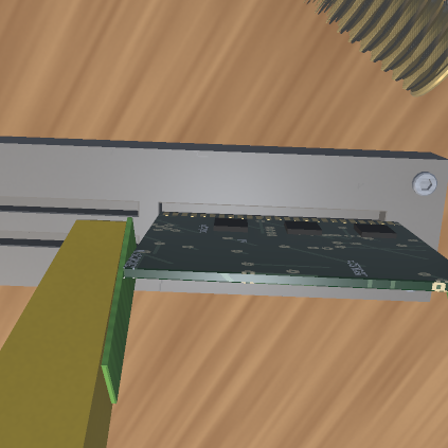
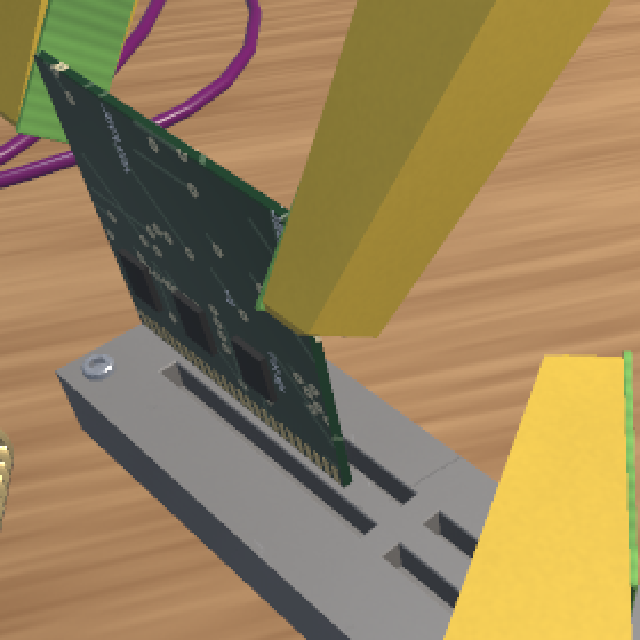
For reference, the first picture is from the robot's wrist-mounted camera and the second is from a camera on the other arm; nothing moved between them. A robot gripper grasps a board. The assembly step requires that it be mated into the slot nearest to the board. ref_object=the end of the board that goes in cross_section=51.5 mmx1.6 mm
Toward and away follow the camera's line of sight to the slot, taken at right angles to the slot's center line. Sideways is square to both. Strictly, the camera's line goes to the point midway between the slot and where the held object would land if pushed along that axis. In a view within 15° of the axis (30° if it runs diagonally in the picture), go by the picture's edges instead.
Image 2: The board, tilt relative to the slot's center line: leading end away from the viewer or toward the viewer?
Away

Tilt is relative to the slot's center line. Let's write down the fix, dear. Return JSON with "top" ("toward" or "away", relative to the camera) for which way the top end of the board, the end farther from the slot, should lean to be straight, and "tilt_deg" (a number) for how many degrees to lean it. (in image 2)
{"top": "away", "tilt_deg": 2}

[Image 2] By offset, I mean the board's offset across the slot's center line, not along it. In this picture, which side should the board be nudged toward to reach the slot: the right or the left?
It should be nudged toward the right.

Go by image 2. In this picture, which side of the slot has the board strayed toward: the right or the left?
It has strayed toward the left.

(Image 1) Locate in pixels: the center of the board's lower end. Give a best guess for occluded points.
(278, 220)

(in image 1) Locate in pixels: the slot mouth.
(272, 214)

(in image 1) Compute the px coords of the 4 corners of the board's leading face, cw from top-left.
(163, 211), (394, 221), (393, 228), (163, 219)

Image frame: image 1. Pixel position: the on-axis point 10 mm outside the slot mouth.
(275, 224)

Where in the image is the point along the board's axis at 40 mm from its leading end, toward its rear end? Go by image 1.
(294, 266)

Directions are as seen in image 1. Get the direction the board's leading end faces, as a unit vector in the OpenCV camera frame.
[0.03, -0.26, 0.96]

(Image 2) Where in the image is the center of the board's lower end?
(239, 397)

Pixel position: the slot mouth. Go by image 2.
(260, 442)

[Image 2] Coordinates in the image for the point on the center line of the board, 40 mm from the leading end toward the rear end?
(168, 180)

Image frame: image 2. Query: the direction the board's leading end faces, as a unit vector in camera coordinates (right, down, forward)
[0.01, 0.65, 0.76]

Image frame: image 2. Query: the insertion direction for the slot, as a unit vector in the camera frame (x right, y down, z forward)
[-0.01, 0.68, 0.73]

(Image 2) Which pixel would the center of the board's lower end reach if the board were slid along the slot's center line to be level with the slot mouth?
(253, 444)

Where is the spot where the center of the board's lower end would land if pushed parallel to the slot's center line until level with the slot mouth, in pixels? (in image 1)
(274, 209)

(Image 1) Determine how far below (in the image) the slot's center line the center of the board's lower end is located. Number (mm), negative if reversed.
-1.1
